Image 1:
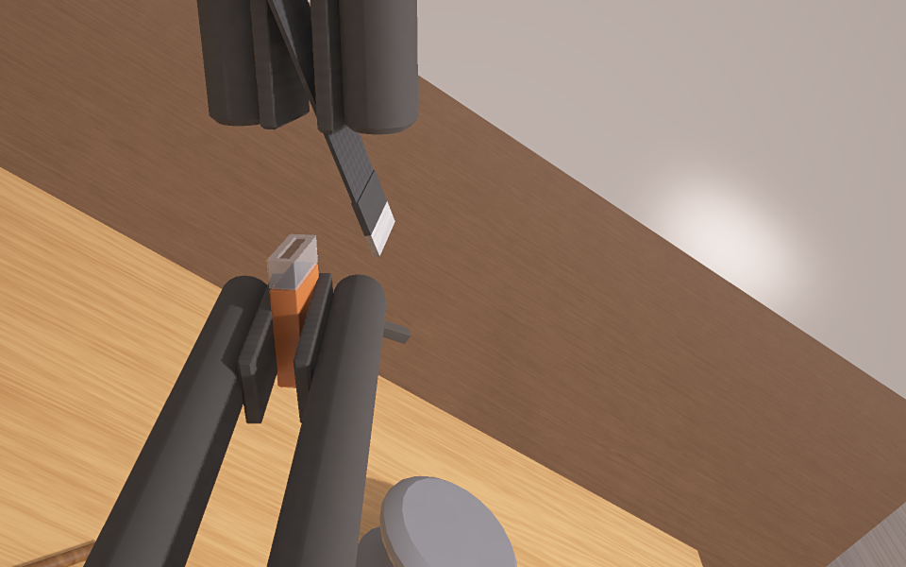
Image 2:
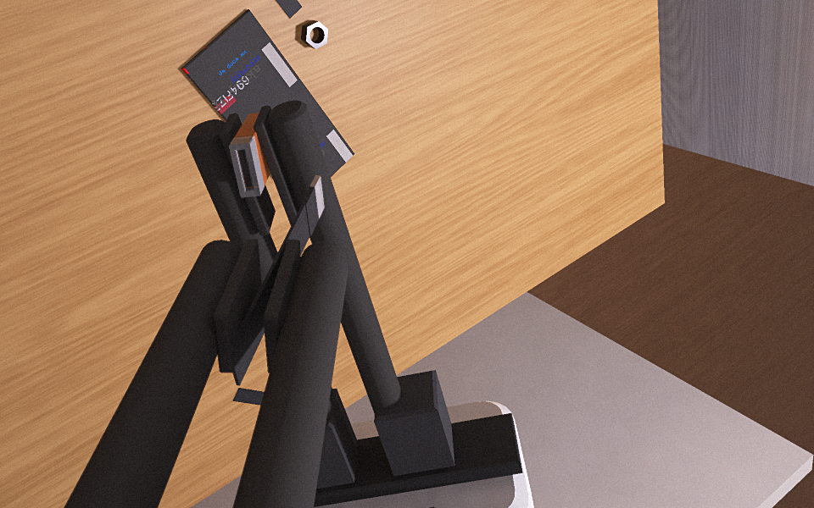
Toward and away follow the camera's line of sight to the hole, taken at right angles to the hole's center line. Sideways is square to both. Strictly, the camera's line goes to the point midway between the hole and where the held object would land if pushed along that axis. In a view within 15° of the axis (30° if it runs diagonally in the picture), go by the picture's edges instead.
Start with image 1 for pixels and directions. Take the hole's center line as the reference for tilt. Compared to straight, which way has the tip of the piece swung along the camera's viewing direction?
Away from the camera
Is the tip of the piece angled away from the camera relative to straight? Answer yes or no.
yes
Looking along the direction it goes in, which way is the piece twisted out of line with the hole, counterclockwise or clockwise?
It's twisted 7.1° clockwise out of line.
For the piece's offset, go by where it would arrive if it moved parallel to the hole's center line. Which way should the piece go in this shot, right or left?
It should go left.
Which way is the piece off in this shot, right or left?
It's off to the right.
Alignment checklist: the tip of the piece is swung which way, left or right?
right
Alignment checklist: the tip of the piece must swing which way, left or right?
left
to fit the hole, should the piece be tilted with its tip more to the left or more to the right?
left
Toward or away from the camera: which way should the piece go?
Away from the camera
